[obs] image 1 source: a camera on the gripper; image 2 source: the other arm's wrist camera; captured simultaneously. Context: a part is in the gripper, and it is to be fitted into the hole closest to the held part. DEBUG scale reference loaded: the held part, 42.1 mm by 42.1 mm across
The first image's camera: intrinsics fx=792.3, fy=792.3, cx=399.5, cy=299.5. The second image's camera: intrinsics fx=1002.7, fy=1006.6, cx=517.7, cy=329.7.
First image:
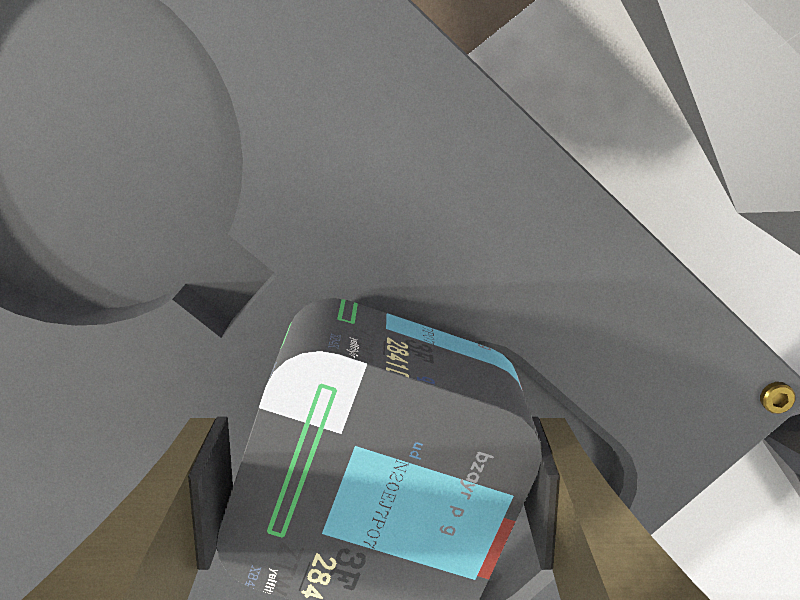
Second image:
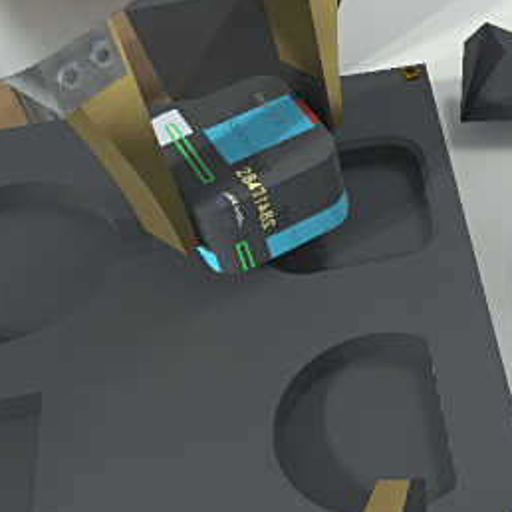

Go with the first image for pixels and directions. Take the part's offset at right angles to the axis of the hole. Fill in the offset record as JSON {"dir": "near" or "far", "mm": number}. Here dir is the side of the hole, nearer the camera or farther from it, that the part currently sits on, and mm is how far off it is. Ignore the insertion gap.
{"dir": "near", "mm": 17.4}
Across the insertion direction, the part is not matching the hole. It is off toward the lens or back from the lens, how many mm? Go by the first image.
Toward the lens, 17.4 mm.
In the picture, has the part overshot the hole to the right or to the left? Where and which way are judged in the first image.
It has overshot to the left.
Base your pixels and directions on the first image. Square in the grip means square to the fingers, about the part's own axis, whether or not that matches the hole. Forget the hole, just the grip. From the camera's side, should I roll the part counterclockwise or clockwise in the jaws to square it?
counterclockwise
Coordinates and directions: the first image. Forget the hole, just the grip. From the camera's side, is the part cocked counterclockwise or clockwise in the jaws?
clockwise
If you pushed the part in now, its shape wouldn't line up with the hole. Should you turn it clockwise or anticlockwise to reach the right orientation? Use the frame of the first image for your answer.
Turn it clockwise.
